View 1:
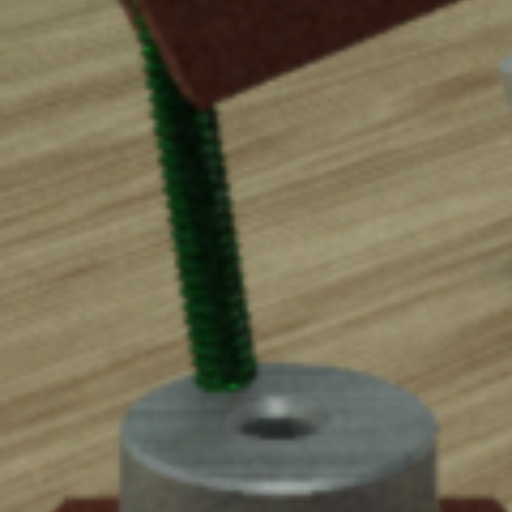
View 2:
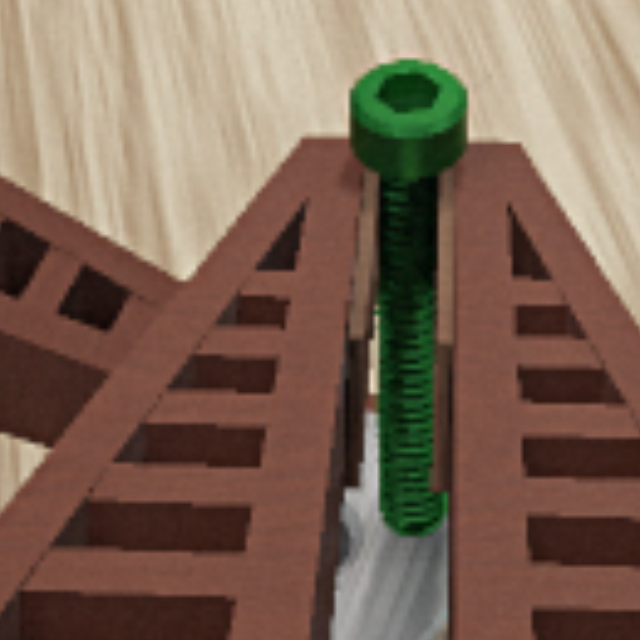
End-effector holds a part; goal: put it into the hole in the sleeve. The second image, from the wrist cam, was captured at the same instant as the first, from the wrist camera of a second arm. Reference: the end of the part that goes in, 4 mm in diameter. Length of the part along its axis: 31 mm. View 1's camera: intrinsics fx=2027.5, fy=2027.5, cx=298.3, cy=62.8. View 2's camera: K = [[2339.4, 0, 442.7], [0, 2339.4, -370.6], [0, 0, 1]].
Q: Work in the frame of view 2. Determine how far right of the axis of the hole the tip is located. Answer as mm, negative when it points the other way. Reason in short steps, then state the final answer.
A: Tip at (413, 512), hole at (312, 535)
Gap along the axis ≈ 0.4 mm
Pushed straight in, it lands at (413, 516)
Its miss has a component of 100.1 px right
Scale that way ≈ 17.41 px/mm
Offset = 100.1 / 17.41 = 5.7 mm
=> 5.7
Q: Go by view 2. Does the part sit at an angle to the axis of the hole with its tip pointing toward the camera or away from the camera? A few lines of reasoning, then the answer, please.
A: If it were straight, the part would be seen about 33° from end-on
It's seen about 41° from end-on
Its rear end leans 41 - 33 = 8° away from the camera, so its tip points toward the camera
=> Toward
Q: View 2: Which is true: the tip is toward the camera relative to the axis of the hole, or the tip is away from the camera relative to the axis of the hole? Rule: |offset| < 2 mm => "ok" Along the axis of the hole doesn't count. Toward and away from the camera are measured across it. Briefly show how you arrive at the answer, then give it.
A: View 2: tip at (413, 512), hole at (312, 535)
View 1: tip at (227, 379), hole at (278, 418)
Let g be the gap along the axis, d the offset away from view 2's camera, and s the offset to the right in view 2
s ≈ 5.8 mm
In view 2 it looks 1.1 mm out along the axis: 0.53 g + 0.85 d - 0.03 s = 1.1
In view 1 it looks 2.3 mm out along the axis: 0.92 g - 0.12 d + 0.36 s = 2.3
Solving: g = 0.4 mm, d = 1.3 mm
=> ok
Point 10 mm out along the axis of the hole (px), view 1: (278, 250)
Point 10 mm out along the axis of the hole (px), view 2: (312, 430)
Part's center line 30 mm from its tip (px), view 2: (408, 101)
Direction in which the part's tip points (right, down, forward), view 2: [0.00, 0.88, 0.47]
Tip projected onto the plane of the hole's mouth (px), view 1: (227, 385)
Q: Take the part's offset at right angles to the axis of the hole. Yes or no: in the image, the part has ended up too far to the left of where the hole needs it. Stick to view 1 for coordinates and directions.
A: Yes
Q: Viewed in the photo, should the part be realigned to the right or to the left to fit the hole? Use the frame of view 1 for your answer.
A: Right
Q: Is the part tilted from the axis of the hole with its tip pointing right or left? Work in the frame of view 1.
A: Right
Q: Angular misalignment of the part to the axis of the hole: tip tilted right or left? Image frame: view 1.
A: Right
